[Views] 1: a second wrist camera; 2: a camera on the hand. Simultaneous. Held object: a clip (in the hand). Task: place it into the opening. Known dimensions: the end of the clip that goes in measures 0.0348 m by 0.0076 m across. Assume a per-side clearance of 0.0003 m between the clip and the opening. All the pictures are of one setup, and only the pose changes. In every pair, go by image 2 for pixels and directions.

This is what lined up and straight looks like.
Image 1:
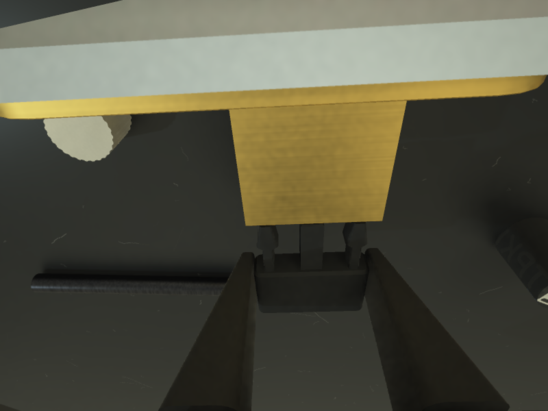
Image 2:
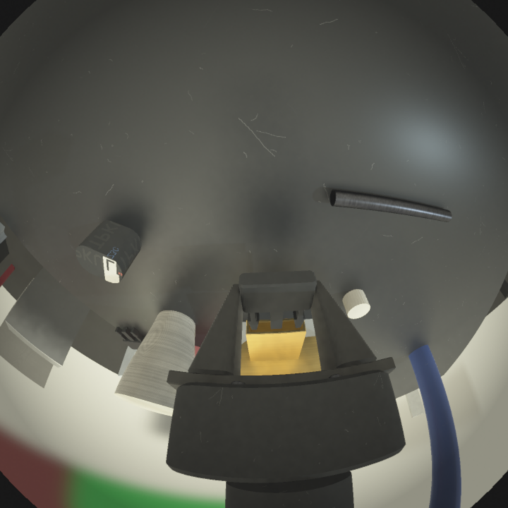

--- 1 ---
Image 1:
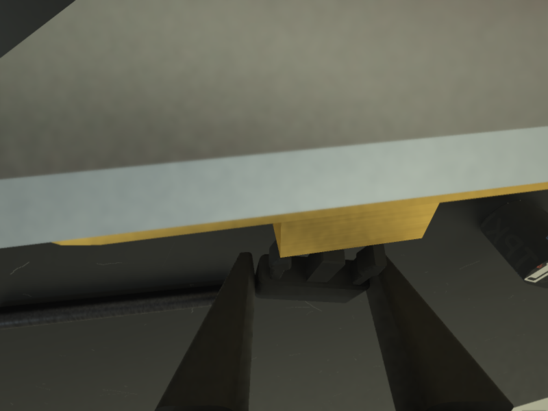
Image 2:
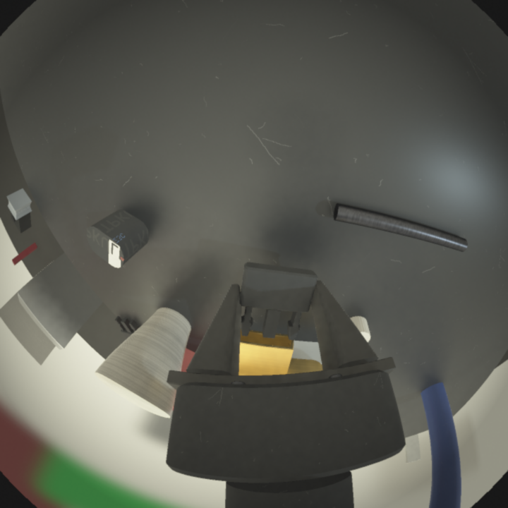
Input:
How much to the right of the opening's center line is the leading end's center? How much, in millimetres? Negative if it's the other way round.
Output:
2.9

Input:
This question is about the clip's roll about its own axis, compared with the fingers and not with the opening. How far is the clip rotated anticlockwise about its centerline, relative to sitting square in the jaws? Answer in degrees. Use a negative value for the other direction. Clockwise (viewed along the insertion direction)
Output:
2

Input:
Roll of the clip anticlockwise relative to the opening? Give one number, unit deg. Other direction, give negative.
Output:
10

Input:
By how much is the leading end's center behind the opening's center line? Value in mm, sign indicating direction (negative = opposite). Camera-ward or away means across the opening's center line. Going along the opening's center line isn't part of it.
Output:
-1.1
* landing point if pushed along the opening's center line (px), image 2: (267, 340)

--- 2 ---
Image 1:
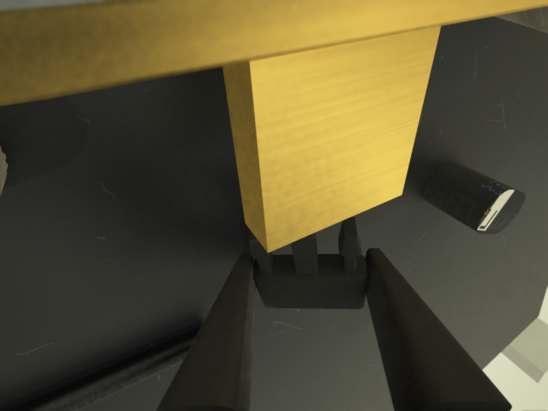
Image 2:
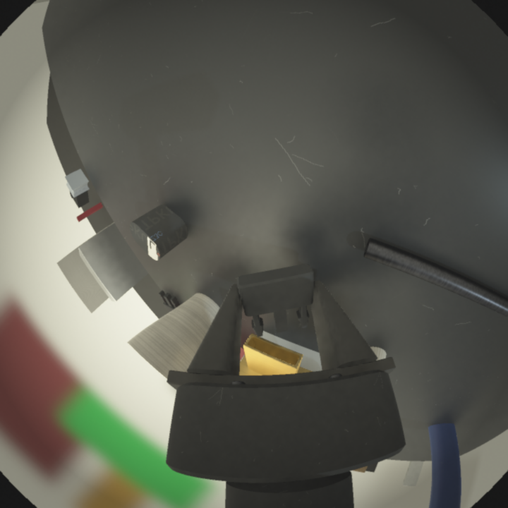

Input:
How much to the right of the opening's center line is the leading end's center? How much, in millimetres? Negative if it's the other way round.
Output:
4.3

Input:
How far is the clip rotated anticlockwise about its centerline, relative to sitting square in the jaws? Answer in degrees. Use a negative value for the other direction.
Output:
6

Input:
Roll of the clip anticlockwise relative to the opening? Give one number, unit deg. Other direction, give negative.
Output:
35

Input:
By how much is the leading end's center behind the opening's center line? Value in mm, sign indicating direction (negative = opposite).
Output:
9.7
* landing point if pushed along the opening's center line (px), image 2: (280, 338)
